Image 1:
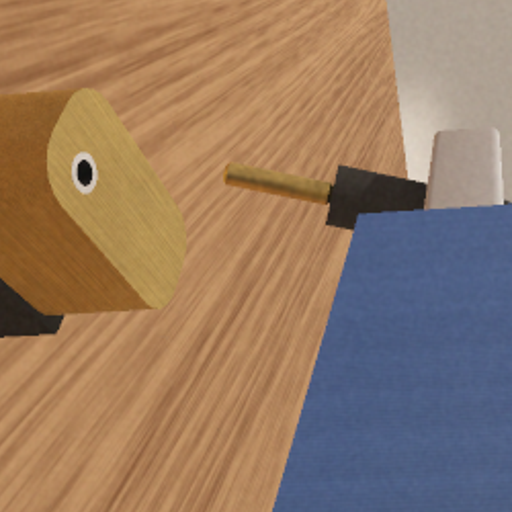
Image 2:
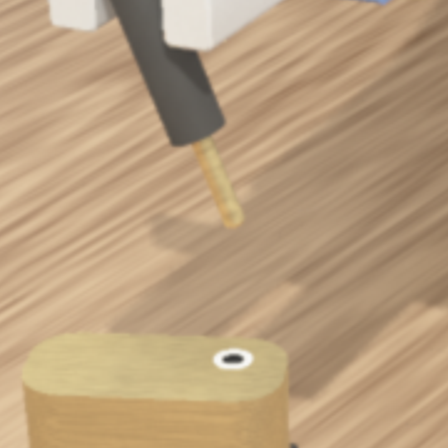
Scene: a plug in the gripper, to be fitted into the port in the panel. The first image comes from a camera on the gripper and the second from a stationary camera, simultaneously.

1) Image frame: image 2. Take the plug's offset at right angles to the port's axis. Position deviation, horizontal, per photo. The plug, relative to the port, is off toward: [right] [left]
Right
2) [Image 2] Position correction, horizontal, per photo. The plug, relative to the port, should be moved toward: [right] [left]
Left
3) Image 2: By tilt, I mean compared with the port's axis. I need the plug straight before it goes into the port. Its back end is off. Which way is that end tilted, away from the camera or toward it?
Away from the camera.
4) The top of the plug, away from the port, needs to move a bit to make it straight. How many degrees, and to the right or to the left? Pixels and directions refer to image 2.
20° to the right
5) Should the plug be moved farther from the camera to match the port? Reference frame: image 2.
No
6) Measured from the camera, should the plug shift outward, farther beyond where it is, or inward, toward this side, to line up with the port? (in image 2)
Inward
